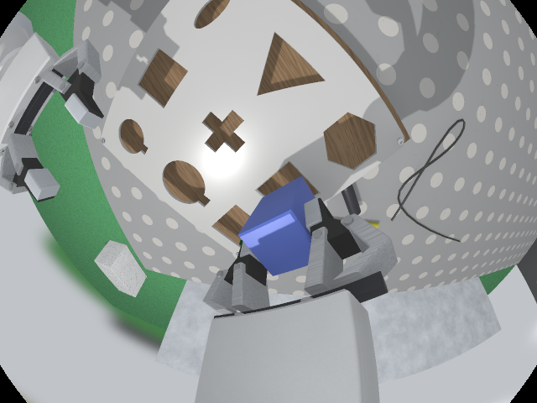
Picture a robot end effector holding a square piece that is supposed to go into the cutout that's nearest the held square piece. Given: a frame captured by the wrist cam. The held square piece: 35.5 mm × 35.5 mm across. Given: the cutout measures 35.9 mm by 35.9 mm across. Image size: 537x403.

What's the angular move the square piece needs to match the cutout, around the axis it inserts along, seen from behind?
9 degrees counterclockwise

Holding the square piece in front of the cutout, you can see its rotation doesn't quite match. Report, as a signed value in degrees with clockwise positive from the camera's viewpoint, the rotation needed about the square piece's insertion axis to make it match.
-9 degrees

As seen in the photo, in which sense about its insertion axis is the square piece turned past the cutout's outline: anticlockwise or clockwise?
clockwise

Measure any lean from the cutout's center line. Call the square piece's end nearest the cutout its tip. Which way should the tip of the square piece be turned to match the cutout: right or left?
Left

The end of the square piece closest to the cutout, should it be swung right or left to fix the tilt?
It should be swung left.

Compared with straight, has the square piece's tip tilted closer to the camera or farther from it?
Farther from the camera.

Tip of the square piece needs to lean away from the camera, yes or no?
No

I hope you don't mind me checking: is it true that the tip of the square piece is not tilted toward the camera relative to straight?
Yes

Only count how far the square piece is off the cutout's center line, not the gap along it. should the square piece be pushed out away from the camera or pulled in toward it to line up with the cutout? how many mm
pulled in toward the camera, 5 mm

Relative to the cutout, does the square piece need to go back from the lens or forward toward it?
Forward toward the lens, 5 mm.

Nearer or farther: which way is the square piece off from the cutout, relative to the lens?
Farther

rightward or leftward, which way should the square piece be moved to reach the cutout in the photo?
leftward

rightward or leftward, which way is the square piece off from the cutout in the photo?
rightward
